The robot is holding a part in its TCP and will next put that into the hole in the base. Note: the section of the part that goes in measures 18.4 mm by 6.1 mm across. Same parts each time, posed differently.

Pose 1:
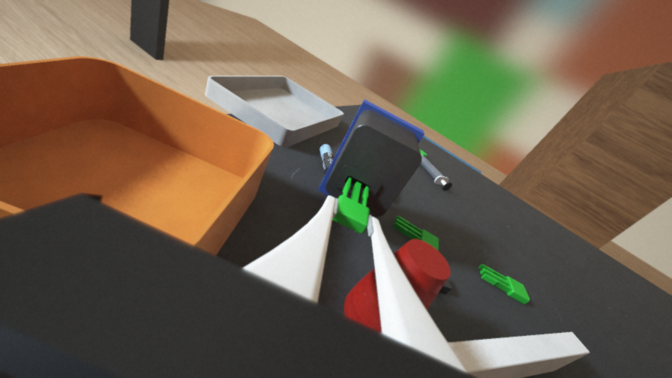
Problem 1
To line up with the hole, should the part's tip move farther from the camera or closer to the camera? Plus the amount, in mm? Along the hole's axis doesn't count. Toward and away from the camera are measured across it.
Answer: 0.0 mm

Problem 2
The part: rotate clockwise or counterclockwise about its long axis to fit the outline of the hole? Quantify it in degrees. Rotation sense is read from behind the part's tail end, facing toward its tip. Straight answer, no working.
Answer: 0°
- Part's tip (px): (357, 185)
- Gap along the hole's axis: 1.2 mm

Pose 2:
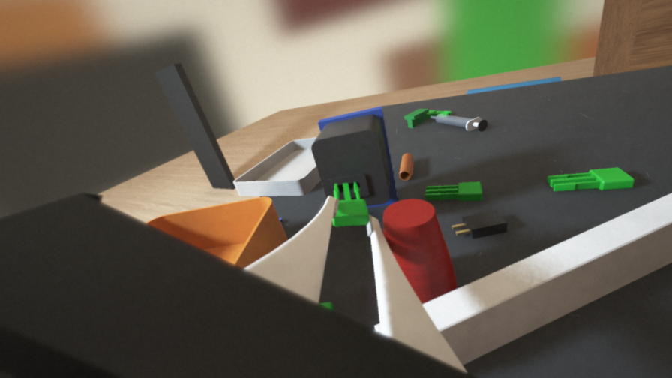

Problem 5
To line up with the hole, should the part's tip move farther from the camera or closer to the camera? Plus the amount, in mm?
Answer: 6.7 mm farther

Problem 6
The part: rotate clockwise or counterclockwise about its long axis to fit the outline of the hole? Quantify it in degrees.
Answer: 12° counterclockwise
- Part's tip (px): (345, 186)
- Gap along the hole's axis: 11.0 mm
